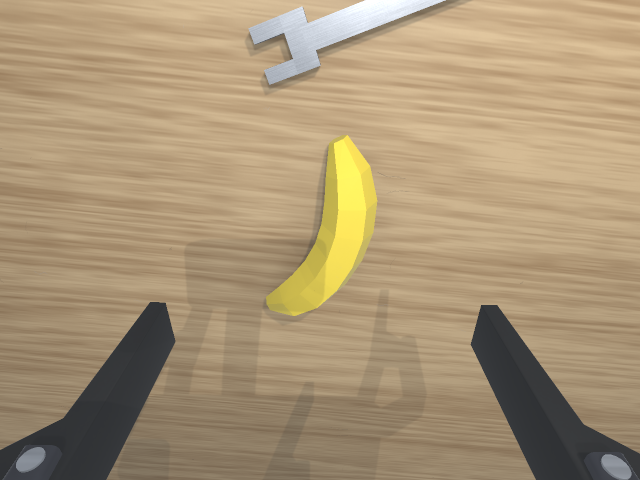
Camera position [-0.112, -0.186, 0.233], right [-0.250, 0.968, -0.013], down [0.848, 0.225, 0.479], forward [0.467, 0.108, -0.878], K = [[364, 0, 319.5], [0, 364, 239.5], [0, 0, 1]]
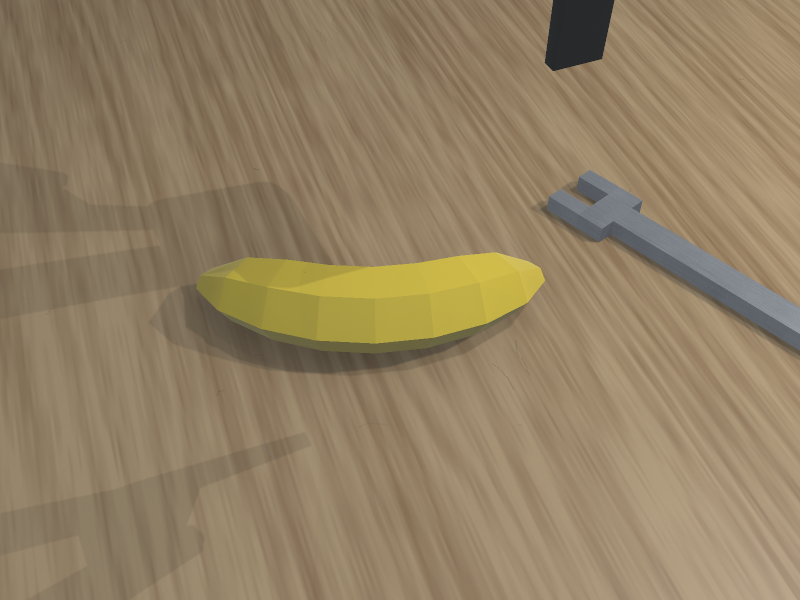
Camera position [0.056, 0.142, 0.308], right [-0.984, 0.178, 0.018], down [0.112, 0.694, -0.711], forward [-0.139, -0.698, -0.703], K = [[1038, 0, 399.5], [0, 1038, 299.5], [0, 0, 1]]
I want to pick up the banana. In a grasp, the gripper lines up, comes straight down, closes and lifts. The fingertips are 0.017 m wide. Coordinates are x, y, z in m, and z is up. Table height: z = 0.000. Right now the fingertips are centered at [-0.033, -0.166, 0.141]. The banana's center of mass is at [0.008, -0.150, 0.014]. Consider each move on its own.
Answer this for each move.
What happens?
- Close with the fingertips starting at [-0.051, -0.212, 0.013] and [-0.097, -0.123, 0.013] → The fingers miss it, and close on air.
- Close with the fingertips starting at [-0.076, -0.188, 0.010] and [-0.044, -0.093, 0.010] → It slips out as the fingers close.
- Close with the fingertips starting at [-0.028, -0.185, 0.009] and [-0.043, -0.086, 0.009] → It's held firmly, and lifts cleanly.
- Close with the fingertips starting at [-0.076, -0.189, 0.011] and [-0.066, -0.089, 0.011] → A finger catches its edge, and pushes it aside.
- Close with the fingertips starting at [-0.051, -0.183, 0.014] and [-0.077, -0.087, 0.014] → It slips out of the fingers as they lift.
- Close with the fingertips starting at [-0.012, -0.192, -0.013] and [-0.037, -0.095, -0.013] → A finger hits the table on the way in.
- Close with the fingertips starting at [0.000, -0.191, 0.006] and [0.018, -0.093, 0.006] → It's held firmly, and lifts cleanly.
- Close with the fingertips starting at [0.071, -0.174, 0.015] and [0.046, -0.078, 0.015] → A finger hits the banana on the way in.
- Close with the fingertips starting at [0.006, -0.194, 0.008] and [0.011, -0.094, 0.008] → It's held firmly, and lifts cleanly.
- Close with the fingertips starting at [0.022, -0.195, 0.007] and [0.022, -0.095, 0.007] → It's held firmly, and lifts cleanly.
